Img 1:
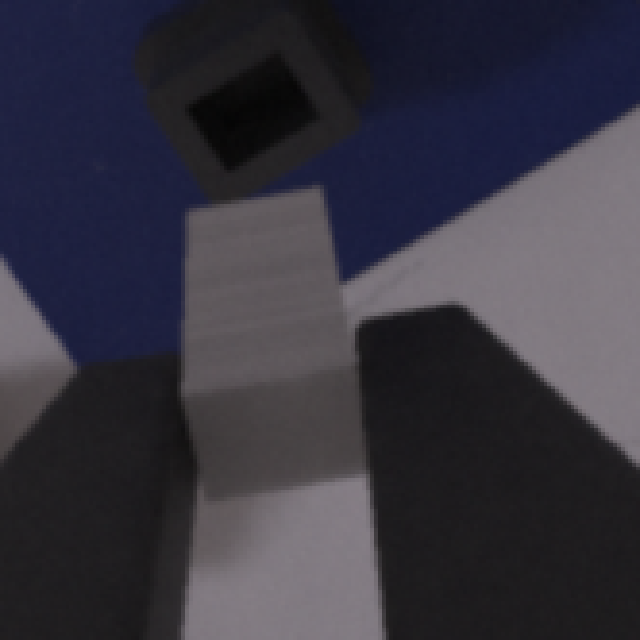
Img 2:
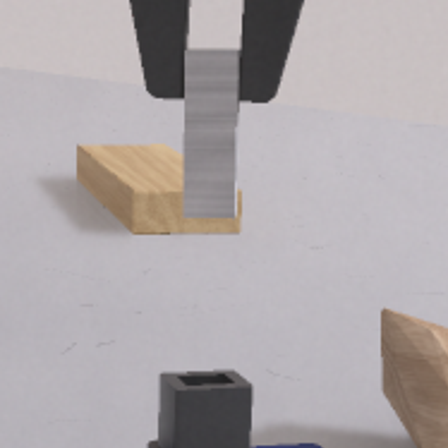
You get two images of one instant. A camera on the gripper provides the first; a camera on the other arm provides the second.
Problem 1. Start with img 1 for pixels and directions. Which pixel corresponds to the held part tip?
(263, 244)

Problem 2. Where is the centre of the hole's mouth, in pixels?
(252, 112)

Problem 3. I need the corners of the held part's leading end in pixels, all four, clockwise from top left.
(187, 211), (321, 186), (337, 275), (206, 300)

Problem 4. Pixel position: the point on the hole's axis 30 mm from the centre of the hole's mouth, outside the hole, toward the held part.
(252, 225)

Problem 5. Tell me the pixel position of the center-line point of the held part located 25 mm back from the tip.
(277, 401)

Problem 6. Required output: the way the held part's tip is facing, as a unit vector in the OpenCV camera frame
[0.00, -0.17, 0.98]

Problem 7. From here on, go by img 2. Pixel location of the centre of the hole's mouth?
(205, 379)

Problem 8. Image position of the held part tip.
(209, 215)

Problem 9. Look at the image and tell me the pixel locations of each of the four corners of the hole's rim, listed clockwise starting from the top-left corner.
(176, 376), (224, 373), (236, 383), (186, 385)

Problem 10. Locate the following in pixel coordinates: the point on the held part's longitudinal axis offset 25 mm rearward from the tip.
(212, 74)

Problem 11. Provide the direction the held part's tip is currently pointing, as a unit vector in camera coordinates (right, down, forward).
[0.01, 0.95, 0.30]

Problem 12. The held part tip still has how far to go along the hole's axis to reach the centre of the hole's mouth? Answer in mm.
30.6 mm

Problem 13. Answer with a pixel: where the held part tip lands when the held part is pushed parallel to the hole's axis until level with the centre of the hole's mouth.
(203, 377)

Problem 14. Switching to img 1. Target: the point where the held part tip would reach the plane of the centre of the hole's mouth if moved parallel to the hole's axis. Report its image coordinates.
(261, 125)

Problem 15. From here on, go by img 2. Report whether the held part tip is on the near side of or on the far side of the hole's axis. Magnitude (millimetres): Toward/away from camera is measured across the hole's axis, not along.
Far side, 1.3 mm

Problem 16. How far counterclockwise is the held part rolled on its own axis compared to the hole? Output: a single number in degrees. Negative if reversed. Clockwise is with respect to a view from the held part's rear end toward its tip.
-21

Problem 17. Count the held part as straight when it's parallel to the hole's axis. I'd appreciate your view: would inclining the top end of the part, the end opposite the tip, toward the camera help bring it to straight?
Yes

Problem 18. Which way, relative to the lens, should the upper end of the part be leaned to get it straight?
Toward the lens

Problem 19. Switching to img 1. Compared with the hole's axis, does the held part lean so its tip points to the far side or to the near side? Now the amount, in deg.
Near side, 1 degree

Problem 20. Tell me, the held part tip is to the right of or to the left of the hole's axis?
Right

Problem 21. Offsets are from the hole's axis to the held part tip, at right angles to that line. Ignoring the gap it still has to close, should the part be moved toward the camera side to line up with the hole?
Yes

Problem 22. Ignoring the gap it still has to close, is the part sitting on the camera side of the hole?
No
